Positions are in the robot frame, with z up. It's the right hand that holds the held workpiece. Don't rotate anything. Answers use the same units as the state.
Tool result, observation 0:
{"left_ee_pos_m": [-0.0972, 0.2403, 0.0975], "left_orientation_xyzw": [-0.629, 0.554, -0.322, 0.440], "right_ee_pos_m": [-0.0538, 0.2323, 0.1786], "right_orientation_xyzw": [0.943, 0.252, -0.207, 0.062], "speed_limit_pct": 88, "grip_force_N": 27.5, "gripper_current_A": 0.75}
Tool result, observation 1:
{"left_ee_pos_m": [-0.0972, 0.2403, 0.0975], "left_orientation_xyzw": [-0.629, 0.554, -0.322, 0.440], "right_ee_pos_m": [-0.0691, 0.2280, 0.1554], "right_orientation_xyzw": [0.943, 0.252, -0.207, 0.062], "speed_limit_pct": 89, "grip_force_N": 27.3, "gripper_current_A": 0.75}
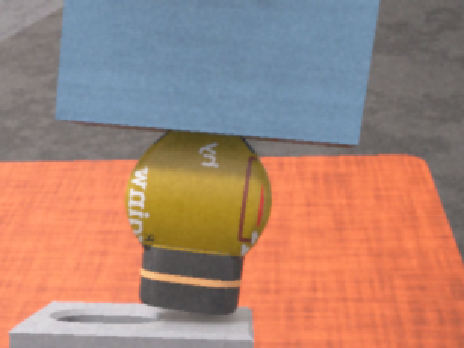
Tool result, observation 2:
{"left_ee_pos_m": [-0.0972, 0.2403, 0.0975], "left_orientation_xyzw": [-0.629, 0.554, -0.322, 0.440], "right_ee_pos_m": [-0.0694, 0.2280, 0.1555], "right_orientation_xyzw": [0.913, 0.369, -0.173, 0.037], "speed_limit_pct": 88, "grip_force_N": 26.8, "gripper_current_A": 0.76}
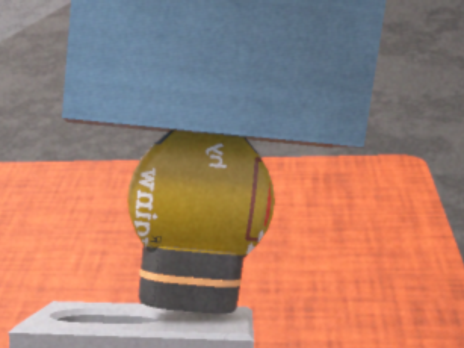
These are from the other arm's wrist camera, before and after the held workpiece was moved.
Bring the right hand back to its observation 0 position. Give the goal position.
[-0.0538, 0.2323, 0.1786]
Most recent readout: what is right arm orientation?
[0.913, 0.369, -0.173, 0.037]
